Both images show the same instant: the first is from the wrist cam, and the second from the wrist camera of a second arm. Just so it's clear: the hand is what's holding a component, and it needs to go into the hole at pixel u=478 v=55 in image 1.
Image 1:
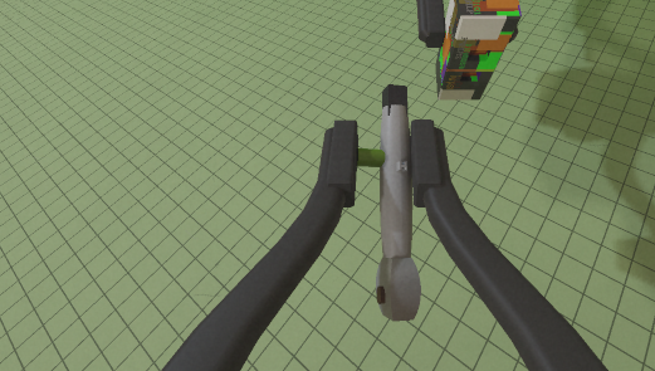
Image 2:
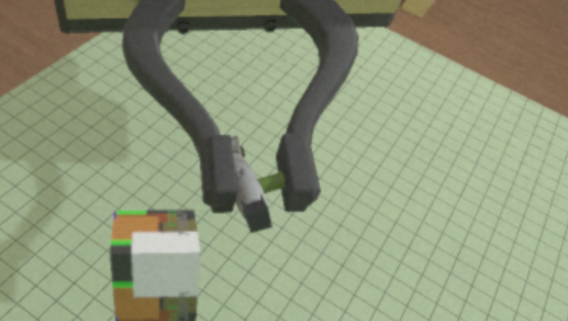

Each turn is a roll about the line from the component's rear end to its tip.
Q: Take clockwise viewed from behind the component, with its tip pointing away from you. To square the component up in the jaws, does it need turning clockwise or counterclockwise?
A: counterclockwise
